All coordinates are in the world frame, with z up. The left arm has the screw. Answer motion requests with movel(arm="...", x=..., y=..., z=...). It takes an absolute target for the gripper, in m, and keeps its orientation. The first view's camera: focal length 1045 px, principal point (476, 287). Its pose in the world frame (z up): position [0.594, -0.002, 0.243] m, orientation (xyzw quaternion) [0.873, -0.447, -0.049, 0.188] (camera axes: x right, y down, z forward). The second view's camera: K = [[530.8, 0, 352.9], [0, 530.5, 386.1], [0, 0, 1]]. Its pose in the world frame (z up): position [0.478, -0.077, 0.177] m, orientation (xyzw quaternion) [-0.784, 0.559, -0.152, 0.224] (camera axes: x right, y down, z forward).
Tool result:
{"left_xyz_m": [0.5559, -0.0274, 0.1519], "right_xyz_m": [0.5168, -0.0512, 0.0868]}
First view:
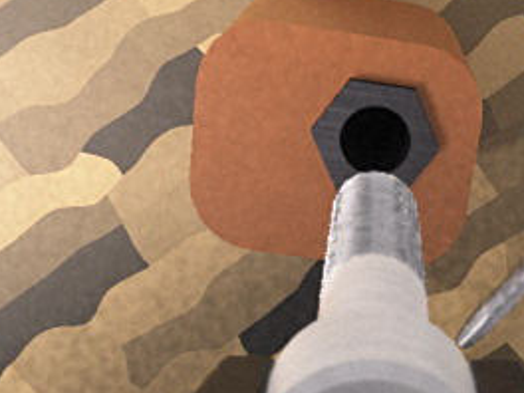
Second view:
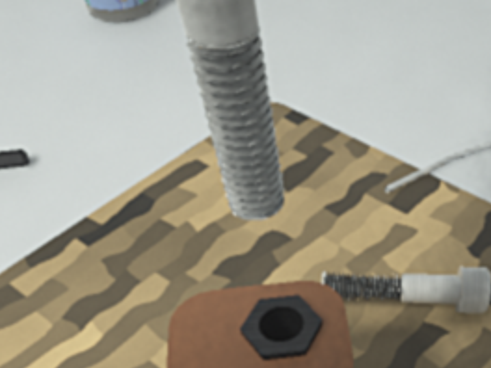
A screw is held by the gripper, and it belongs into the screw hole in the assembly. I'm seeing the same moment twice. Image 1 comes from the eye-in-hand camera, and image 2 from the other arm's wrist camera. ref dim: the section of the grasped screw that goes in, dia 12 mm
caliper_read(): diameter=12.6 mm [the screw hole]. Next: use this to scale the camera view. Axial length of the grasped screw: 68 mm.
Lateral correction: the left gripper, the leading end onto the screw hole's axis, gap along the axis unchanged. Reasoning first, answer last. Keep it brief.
Now at [0.5559, -0.0274, 0.1519]
Move by [-0.0002, 0.0002, 0.0000]
x: 0.5559 - 0.0002 = 0.5557
y: -0.0274 + 0.0002 = -0.0272
z: 0.1519 + 0.0000 = 0.1519
Answer: movel(arm="left", x=0.5557, y=-0.0272, z=0.1519)

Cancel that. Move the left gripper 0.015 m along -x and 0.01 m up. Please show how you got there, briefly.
Now at [0.5559, -0.0274, 0.1519]
Move by [-0.0150, 0.0000, 0.0100]
x: 0.5559 - 0.0150 = 0.5409
y: -0.0274 + 0.0000 = -0.0274
z: 0.1519 + 0.0100 = 0.1619
Answer: movel(arm="left", x=0.5409, y=-0.0274, z=0.1619)
